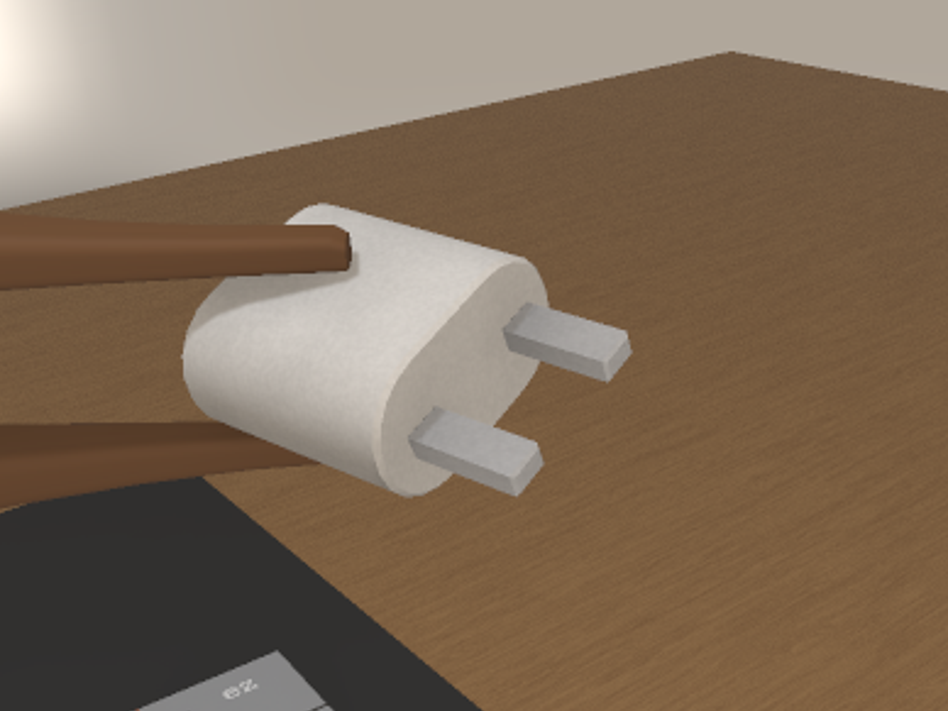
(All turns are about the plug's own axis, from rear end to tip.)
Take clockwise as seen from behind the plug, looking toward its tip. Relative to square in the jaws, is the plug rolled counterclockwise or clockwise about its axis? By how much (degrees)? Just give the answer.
clockwise, 18°
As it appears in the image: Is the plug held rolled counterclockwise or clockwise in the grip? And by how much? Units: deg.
counterclockwise, 18°
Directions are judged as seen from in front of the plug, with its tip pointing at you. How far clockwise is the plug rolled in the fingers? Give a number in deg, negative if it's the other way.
-18
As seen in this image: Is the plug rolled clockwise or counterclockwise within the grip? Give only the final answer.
counterclockwise
